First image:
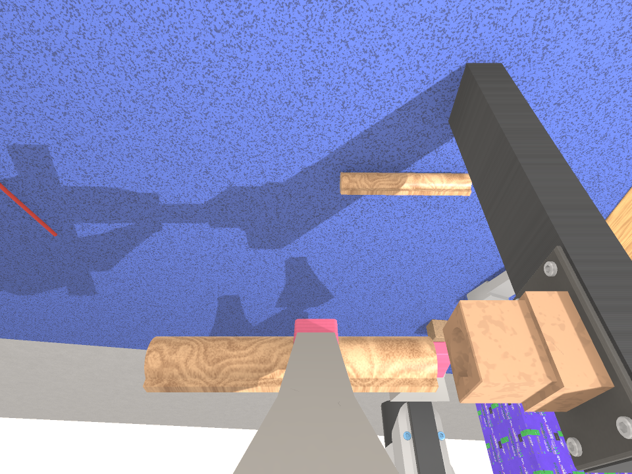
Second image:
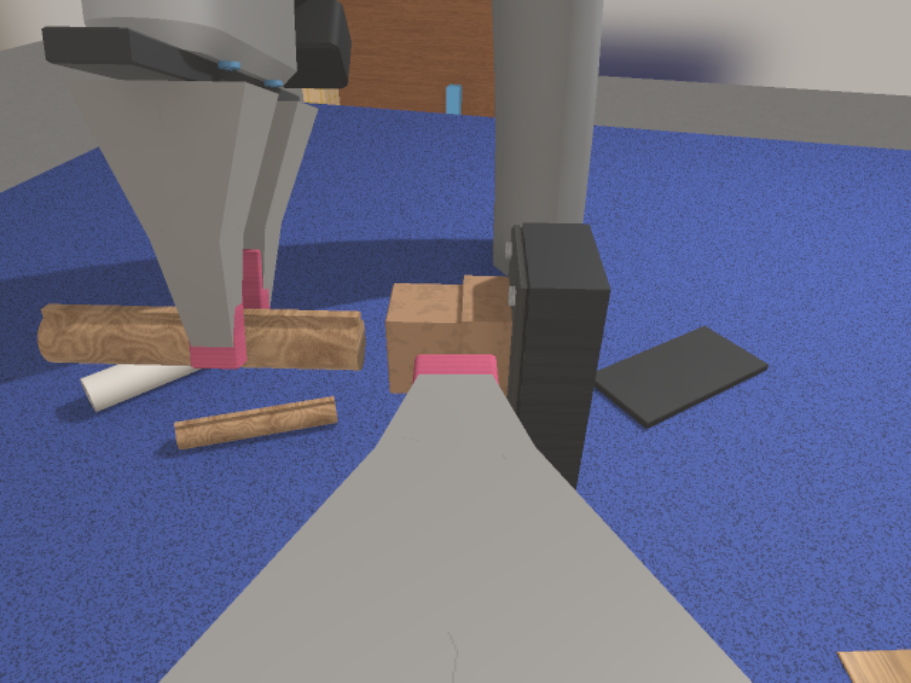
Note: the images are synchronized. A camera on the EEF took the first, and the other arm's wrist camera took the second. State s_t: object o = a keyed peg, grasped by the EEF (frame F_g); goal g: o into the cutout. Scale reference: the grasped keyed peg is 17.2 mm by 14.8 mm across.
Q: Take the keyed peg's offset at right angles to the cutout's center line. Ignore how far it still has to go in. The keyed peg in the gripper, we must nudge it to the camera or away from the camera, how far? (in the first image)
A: To the camera, 4 mm.
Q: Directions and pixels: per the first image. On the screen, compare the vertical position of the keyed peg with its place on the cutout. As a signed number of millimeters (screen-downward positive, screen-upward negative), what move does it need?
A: -3 mm
